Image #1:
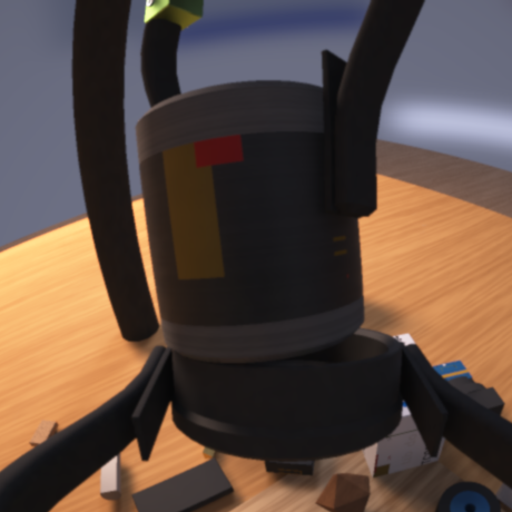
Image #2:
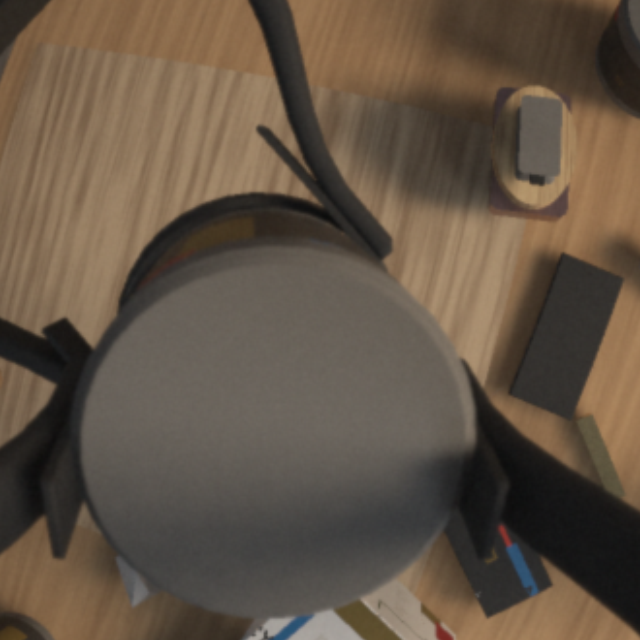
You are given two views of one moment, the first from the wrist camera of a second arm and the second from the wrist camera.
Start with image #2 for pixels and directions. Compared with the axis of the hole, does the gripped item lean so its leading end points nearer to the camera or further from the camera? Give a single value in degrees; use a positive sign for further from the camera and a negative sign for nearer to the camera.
8
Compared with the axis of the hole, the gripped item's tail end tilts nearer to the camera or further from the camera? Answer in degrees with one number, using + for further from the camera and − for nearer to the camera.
-8
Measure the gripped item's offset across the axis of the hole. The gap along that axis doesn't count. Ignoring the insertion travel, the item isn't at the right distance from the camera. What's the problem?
It's too close to the camera.
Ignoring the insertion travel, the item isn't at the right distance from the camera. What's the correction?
Move it farther from the camera.
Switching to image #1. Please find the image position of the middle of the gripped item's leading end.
x=264, y=329
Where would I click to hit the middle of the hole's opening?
x=286, y=339
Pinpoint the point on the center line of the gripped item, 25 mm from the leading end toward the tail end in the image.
x=254, y=244
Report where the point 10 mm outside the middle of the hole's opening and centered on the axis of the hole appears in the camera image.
x=286, y=307
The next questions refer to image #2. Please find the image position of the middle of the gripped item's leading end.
x=264, y=339
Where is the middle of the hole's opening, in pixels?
x=260, y=368
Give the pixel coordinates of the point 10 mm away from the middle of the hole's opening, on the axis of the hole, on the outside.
x=261, y=388
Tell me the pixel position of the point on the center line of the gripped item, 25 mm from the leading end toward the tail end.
x=267, y=374
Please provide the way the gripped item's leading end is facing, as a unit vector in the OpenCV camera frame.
[0.04, -0.24, 0.97]
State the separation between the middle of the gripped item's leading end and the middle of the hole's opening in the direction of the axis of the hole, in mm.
4 mm
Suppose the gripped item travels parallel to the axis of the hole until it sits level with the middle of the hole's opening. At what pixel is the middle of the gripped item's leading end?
x=264, y=332
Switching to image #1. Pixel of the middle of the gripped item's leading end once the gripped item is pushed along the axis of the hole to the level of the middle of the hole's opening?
x=264, y=343
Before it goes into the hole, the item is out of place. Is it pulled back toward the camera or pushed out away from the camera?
Pulled back
